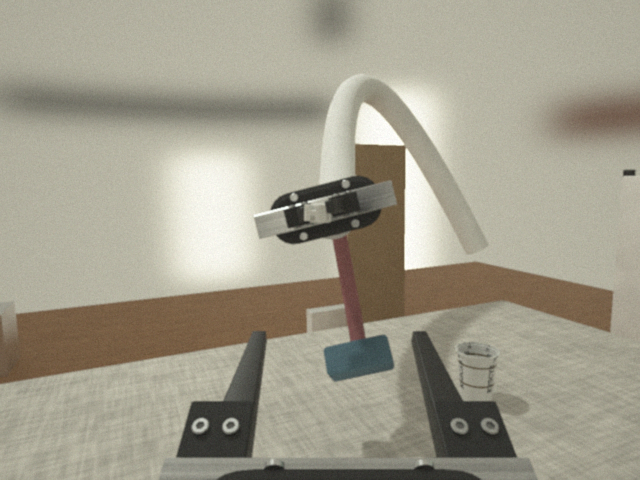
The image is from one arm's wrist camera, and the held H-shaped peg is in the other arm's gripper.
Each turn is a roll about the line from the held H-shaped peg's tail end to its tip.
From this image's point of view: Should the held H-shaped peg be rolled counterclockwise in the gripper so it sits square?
Yes
